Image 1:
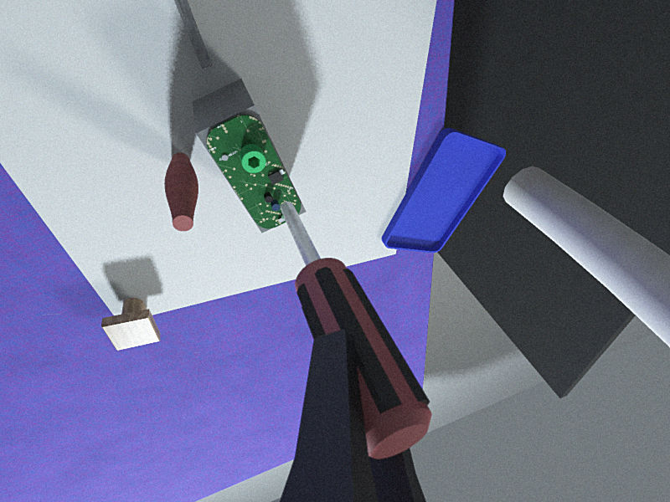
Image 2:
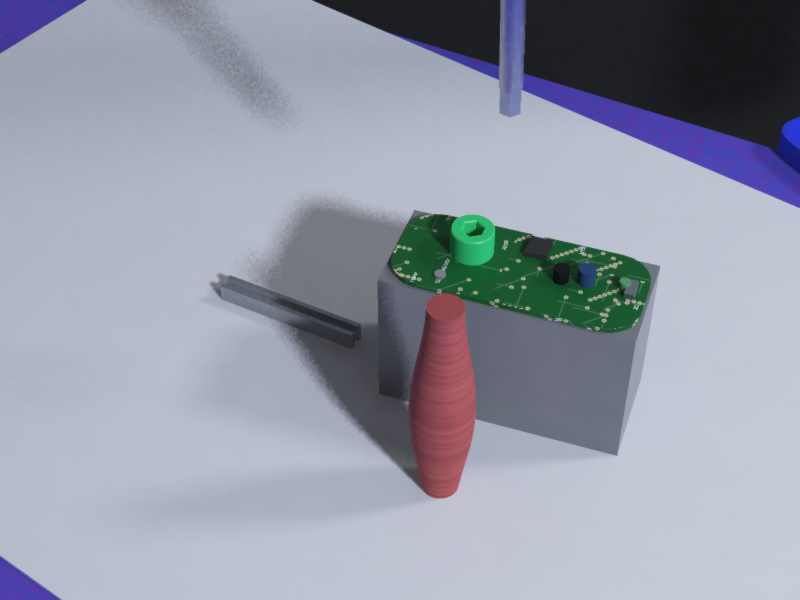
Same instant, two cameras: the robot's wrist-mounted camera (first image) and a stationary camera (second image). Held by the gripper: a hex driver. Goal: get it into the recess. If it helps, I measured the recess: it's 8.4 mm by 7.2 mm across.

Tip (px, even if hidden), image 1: (286, 206)
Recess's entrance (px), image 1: (254, 162)
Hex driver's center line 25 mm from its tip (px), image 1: (298, 230)
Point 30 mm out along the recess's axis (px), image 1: (262, 185)
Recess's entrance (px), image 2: (472, 228)
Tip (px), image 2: (510, 111)
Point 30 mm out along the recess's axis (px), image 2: (476, 161)
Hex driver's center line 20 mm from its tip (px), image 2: (511, 60)
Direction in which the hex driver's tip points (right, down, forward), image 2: [0.03, 0.74, 0.67]
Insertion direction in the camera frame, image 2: [0.00, 0.71, 0.70]
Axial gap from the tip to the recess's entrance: 48.0 mm
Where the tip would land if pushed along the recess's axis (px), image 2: (502, 220)
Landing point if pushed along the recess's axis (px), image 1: (270, 167)

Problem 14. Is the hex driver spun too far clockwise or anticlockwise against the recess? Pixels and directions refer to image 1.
anticlockwise

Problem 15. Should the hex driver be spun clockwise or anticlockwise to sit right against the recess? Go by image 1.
clockwise

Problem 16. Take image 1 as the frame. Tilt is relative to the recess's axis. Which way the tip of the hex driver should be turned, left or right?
It should be turned to the right.

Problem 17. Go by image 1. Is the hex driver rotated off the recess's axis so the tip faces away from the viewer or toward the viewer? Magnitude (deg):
2.6 deg away

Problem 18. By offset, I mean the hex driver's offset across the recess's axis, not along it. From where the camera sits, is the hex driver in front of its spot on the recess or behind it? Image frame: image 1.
behind

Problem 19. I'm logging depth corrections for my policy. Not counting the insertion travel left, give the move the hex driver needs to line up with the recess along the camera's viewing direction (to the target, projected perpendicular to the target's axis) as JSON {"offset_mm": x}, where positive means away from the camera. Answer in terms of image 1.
{"offset_mm": -7.8}
